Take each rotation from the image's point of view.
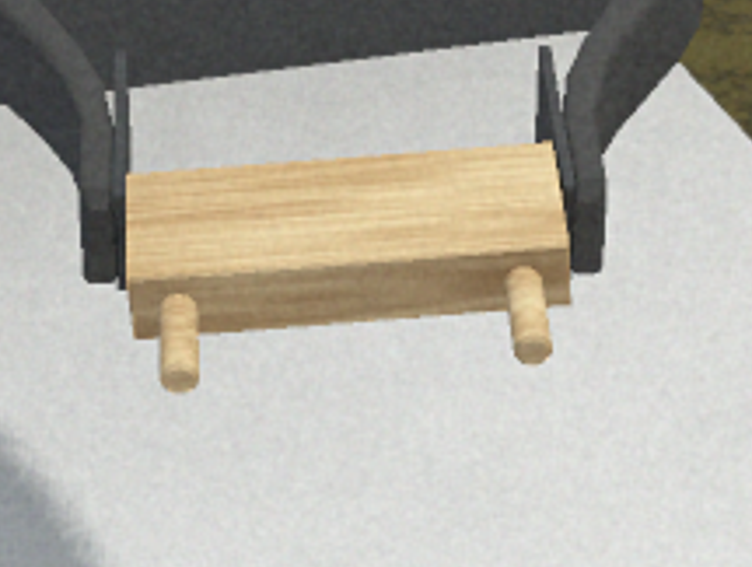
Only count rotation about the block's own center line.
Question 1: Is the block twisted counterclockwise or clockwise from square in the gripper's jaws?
Counterclockwise
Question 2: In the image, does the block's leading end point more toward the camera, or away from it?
Toward
